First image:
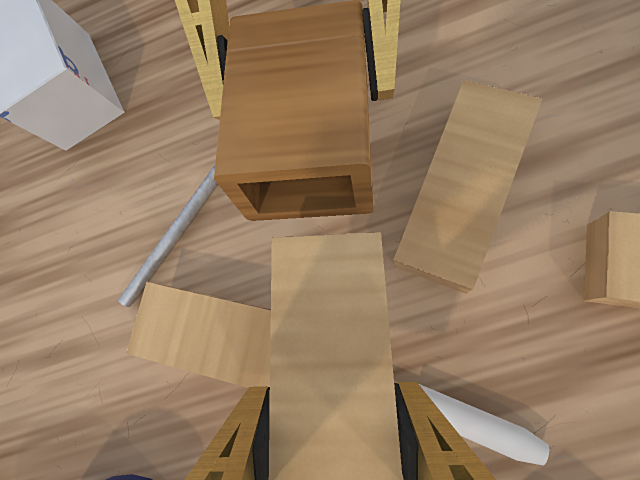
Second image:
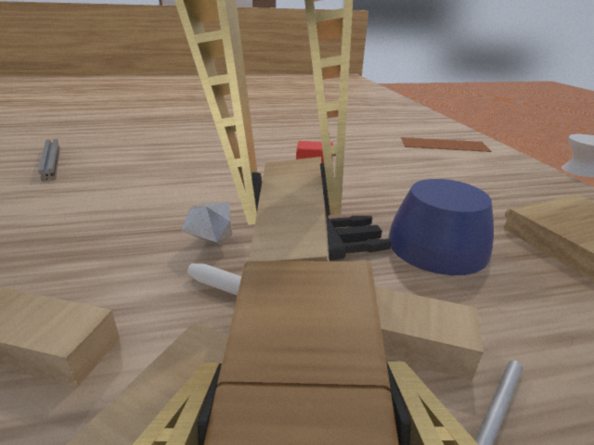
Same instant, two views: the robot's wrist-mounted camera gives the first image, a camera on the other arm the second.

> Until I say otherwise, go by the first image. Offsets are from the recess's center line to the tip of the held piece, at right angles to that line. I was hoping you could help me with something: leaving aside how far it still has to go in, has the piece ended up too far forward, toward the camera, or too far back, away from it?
back

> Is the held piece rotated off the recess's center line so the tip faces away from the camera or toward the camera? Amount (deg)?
0°

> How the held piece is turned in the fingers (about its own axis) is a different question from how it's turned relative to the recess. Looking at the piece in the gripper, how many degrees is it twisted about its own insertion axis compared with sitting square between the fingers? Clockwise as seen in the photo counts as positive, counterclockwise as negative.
-2°

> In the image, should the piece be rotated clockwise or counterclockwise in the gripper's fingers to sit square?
clockwise

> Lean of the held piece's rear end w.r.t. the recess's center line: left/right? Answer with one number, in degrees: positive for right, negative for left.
+2

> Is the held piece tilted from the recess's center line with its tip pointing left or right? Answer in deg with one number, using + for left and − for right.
+2

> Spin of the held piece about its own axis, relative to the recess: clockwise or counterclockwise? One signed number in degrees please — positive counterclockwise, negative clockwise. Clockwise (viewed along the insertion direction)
-5

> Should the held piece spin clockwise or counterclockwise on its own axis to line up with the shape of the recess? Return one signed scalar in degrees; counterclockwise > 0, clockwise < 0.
+5
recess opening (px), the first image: (300, 196)
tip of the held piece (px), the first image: (327, 246)
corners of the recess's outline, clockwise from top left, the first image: (236, 183), (350, 175), (356, 207), (258, 213)
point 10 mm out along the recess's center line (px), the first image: (299, 232)
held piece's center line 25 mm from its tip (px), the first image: (331, 346)
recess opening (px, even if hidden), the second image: (308, 293)
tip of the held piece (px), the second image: (290, 277)
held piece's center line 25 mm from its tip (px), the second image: (292, 230)
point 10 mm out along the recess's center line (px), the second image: (308, 270)
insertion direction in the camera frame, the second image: [-0.05, 0.62, -0.79]
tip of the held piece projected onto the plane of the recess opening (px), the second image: (288, 304)
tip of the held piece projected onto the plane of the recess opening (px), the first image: (327, 203)
